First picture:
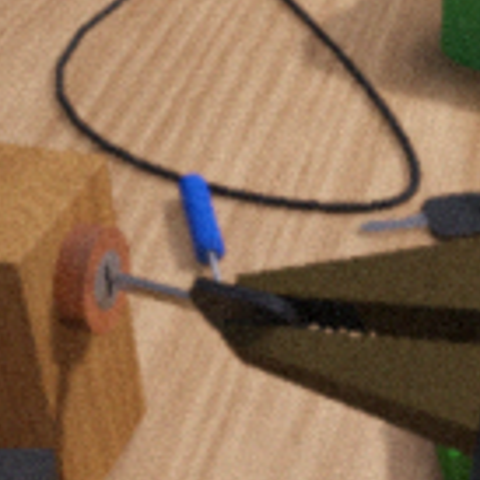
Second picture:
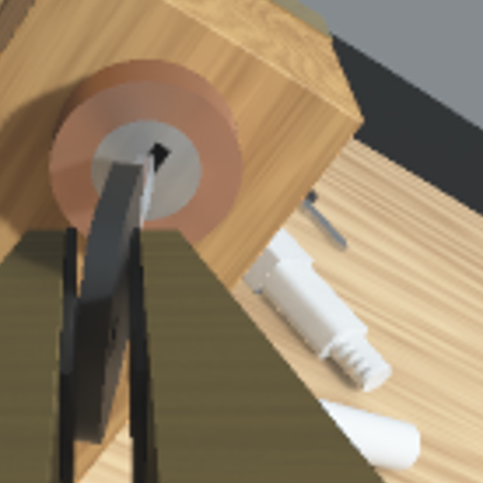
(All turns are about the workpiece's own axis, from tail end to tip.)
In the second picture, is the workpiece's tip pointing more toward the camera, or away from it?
away
